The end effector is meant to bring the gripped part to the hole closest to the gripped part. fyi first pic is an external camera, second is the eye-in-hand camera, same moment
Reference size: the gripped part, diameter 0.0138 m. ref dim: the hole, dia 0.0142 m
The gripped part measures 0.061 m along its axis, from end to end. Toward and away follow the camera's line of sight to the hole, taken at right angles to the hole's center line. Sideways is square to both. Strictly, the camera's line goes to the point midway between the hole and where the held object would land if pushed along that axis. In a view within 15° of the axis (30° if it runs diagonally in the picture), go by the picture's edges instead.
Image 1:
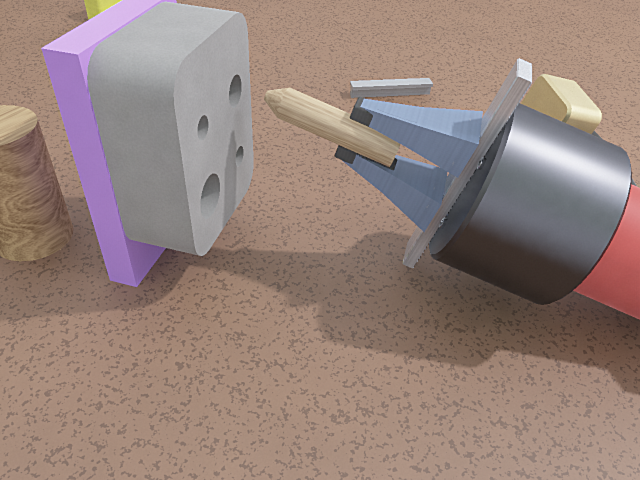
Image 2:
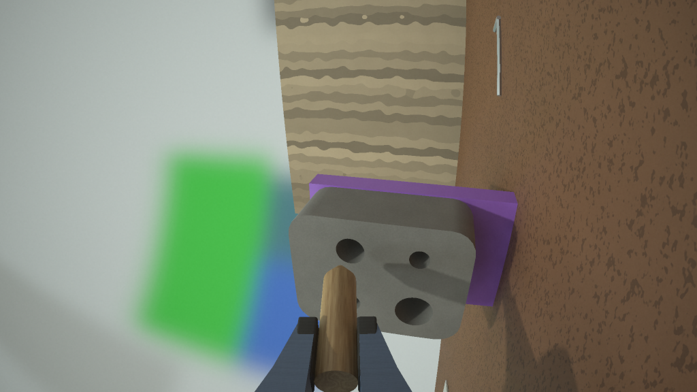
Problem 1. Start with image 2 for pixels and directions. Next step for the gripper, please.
Tilt the gripped part's rear end 14 degrees left and 6 degrees away from the camera, pivoting on its tip. Move the gripped part 0.6 mm right. Then push it straight in.
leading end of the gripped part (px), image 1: (265, 95)
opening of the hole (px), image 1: (235, 91)
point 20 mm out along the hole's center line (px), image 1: (279, 98)
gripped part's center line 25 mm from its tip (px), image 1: (319, 118)
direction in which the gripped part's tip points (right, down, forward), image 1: [-0.92, -0.40, 0.00]
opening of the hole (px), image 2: (350, 251)
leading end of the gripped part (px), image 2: (340, 268)
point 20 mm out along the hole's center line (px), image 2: (337, 276)
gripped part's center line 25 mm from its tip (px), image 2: (338, 307)
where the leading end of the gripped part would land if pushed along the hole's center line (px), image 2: (348, 251)
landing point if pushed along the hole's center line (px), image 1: (235, 89)

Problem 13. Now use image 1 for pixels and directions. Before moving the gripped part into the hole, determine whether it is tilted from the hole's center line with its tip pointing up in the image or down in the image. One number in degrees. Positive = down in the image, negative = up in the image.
-13

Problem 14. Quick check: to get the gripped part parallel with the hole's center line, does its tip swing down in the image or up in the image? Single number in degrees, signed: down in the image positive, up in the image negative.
13

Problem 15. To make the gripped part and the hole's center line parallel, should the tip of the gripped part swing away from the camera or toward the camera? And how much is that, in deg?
7 degrees away
